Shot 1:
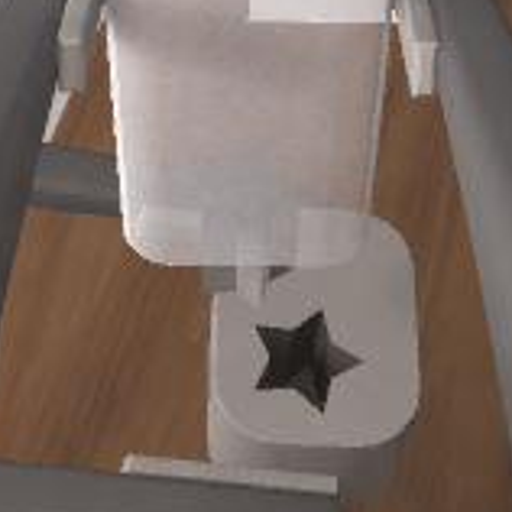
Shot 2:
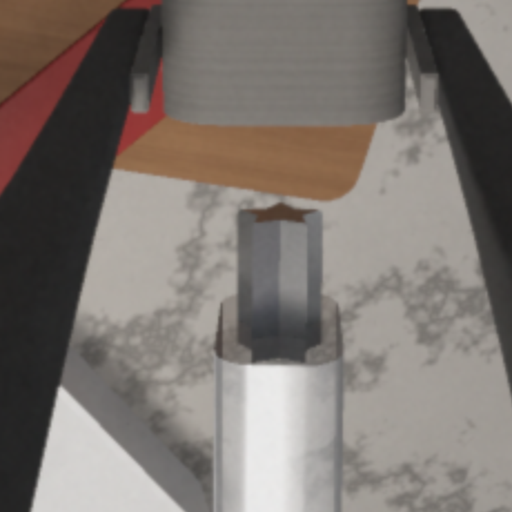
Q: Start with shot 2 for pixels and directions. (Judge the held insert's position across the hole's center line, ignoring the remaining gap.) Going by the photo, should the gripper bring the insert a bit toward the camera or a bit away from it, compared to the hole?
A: A bit away from the camera, 7.7 mm.
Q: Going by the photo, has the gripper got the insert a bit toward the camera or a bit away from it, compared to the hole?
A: A bit toward the camera, 7.7 mm.
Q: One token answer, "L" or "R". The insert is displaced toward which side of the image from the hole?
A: R
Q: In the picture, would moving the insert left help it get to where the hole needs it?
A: Yes
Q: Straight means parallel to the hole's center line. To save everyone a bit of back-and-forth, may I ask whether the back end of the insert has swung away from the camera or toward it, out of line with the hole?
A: Toward
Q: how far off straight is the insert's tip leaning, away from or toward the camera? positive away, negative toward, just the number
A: +4°
